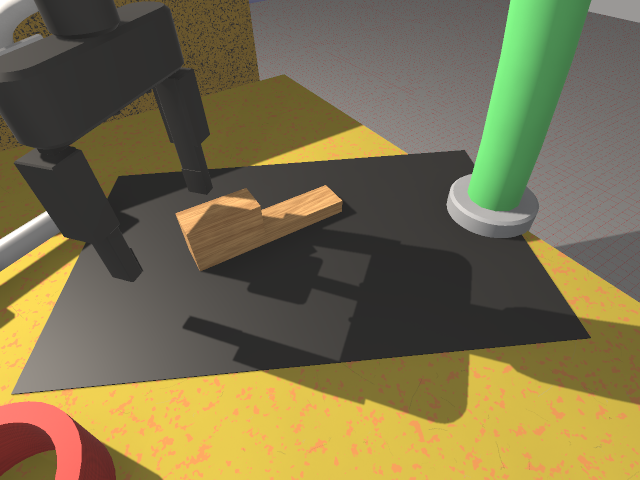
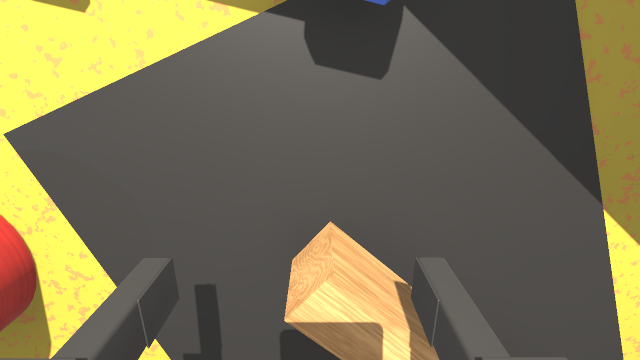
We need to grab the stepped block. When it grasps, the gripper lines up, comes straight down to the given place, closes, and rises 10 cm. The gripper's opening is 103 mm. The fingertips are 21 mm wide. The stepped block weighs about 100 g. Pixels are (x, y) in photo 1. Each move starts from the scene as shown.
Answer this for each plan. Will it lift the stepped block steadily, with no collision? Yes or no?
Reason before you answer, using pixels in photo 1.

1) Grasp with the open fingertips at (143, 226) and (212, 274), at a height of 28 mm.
Way in: clear.
The fingers overlap it by 22 mm from their tips.
They only catch its edge, so the first finger pushes it aside.
Answer: No

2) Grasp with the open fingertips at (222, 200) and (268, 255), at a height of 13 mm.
Way in: clear.
The fingers overlap it by 36 mm from their tips.
Width at the pads: 33 mm
Once gripped, the pads press on it head-on.
Weight: about 100 g
Center of mass: (246, 224), 1 mm horizontally from the middle of where it's gripped
The pads can hold that.
Answer: Yes

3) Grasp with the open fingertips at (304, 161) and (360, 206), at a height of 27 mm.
Way in: clear.
Between the pads: nothing. They close 11 mm short of it.
Answer: No

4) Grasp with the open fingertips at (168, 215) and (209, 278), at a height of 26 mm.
Way in: clear.
The fingers overlap it by 23 mm from their tips.
Width at the pads: 33 mm
Once gripped, the pads press on it head-on.
Weight: about 100 g
Center of mass: (246, 224), 57 mm horizontally from the middle of where it's gripped
The pads can hold that.
Answer: Yes

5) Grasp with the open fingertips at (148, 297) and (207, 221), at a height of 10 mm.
Way in: clear.
The fingers overlap it by 39 mm from their tips.
They meet a corner or a slope.
That's too steep for friction to hold.
Answer: No

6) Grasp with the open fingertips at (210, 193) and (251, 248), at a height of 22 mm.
Way in: clear.
The fingers overlap it by 27 mm from their tips.
Width at the pads: 34 mm
Once gripped, the pads press on it head-on.
Weight: about 100 g
Center of mass: (246, 224), 12 mm horizontally from the middle of where it's gripped
The pads can hold that.
Answer: Yes
